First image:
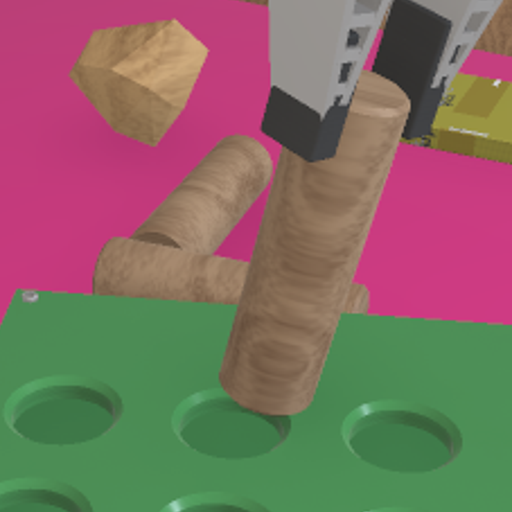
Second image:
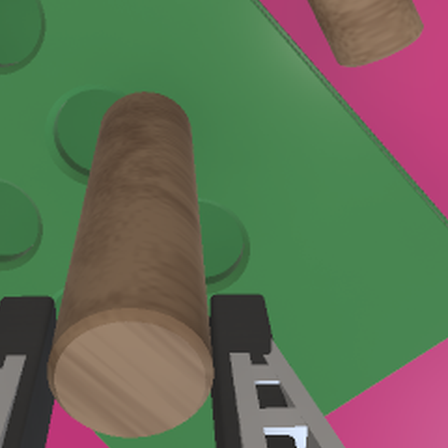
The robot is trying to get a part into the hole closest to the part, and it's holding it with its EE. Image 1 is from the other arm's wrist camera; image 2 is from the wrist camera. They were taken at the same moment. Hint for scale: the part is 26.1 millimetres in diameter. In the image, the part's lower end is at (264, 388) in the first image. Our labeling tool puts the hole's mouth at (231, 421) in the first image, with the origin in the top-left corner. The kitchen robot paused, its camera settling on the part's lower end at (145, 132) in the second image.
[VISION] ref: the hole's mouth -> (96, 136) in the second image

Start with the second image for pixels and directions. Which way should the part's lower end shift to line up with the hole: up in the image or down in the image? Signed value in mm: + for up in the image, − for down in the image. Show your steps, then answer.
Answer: Tip at (145, 132), hole at (96, 136)
Gap along the axis ≈ 2.4 mm
Pushed straight in, it lands at (147, 129)
Its miss has a component of 8.6 px up in the image
Scale that way ≈ 3.3 px/mm
Offset = 8.6 / 3.3 = 2.6 mm
Answer: -2.6

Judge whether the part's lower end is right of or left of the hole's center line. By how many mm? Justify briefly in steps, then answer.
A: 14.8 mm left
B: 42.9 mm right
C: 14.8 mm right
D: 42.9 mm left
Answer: Tip at (145, 132), hole at (96, 136)
Gap along the axis ≈ 2.4 mm
Pushed straight in, it lands at (147, 129)
Its miss has a component of 50.4 px right
Scale that way ≈ 3.4 px/mm
Offset = 50.4 / 3.4 = 14.8 mm
Answer: C

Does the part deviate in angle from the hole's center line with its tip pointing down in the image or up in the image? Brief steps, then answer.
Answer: Tip at (145, 132)
50 mm back along its center line: (139, 235)
If it were straight, that would be at (108, 204)
The difference has a component of 32.0 px down in the image
At about 4.43 px/mm, that's 32.0 / 4.43 = 7.2 mm
Its tail end leans asin(7.2 / 50) = 8° that way, so its tip points up in the image
Answer: Up

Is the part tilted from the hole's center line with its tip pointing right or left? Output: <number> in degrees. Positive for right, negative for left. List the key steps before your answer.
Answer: Tip at (145, 132)
50 mm back along its center line: (139, 235)
If it were straight, that would be at (108, 204)
The difference has a component of 29.3 px right
At about 4.71 px/mm, that's 29.3 / 4.71 = 6.2 mm
Its tail end leans asin(6.2 / 50) = 7° that way, so its tip points left
Answer: -7
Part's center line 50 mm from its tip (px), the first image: (313, 229)
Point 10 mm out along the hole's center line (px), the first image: (232, 390)
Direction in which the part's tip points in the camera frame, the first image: [-0.22, 0.80, 0.56]
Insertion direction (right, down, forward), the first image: [-0.03, 0.83, 0.55]
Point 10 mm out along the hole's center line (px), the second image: (88, 147)
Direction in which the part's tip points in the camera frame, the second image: [-0.01, -0.35, 0.94]
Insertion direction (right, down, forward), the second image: [0.12, -0.21, 0.97]
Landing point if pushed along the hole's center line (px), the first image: (264, 395)
